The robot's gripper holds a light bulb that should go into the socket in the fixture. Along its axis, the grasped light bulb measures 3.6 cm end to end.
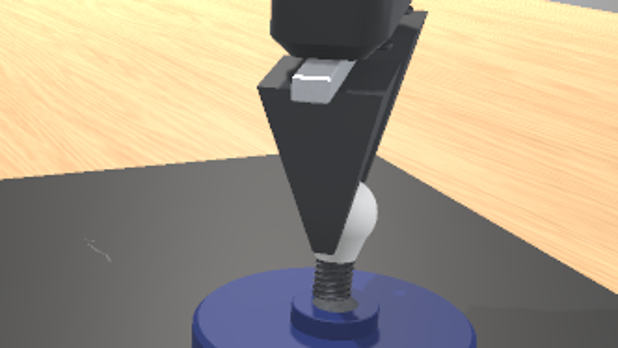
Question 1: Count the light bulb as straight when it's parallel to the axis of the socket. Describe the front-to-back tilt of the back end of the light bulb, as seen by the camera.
Leaning away from the camera
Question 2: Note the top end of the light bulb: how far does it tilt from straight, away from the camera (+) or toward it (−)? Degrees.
6°
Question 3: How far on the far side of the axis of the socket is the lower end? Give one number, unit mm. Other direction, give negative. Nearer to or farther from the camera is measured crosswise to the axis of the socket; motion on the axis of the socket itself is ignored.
4
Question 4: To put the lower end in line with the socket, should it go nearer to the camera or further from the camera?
Nearer
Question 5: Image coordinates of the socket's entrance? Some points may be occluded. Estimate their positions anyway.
[335, 302]
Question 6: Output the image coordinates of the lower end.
[331, 295]
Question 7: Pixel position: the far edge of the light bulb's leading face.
[331, 289]
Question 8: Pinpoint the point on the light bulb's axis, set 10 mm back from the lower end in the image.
[334, 263]
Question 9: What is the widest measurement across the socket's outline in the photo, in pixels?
46
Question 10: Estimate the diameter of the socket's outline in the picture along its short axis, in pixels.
18
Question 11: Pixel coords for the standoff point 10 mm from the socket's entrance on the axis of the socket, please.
[338, 272]
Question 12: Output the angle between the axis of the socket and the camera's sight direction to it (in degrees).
66
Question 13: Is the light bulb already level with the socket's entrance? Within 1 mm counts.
Yes
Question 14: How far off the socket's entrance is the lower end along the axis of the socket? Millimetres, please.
1 mm
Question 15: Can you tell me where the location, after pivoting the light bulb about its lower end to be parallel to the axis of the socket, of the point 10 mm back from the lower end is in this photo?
[334, 264]
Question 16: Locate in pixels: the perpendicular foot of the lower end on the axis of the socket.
[335, 300]
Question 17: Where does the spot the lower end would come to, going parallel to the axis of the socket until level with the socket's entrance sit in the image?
[331, 297]
